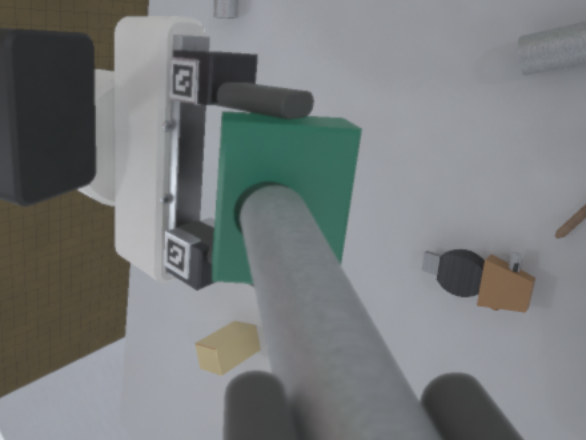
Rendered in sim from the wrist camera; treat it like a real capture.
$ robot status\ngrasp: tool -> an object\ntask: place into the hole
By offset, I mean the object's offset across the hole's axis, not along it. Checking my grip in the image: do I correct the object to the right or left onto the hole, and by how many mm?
Left, 1.6 mm
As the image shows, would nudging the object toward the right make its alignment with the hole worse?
Yes
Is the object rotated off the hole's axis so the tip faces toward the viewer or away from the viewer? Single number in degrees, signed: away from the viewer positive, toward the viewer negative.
-3
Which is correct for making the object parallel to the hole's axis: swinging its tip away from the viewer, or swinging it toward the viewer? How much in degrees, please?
3° away
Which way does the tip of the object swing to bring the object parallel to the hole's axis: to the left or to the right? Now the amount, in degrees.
1° right
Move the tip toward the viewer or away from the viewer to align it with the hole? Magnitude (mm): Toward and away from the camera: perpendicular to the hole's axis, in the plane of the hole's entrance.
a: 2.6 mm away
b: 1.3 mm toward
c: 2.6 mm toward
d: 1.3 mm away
d
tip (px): [273, 216]
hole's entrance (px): [267, 213]
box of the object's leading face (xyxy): [240, 185, 306, 246]
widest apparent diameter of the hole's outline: 68 px
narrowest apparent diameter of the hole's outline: 63 px
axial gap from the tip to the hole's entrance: 7.0 mm
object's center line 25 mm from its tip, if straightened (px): [285, 252]
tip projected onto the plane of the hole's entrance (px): [271, 208]
